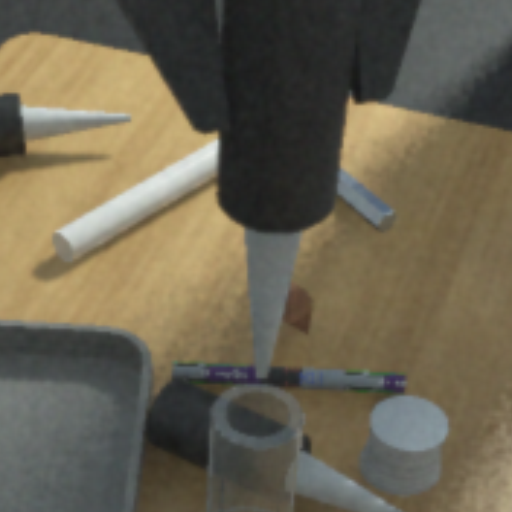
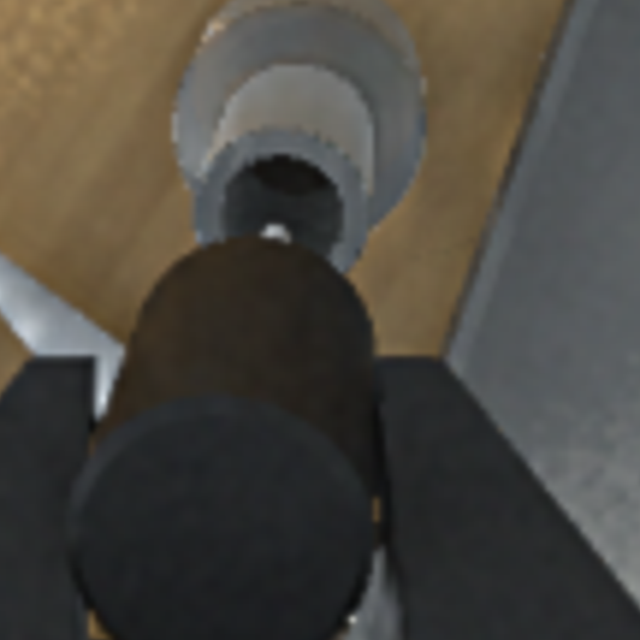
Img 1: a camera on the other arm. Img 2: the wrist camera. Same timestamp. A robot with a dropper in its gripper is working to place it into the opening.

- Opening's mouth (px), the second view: (280, 216)
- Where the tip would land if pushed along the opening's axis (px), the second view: (281, 209)
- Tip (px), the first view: (261, 374)
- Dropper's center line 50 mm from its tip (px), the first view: (281, 131)
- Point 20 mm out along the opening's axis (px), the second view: (270, 266)
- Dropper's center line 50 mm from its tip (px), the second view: (246, 398)
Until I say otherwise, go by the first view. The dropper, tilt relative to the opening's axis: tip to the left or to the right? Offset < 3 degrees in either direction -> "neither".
neither
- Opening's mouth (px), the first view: (257, 414)
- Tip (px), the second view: (276, 235)
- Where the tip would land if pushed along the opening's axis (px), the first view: (258, 416)
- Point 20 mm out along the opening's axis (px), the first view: (264, 334)
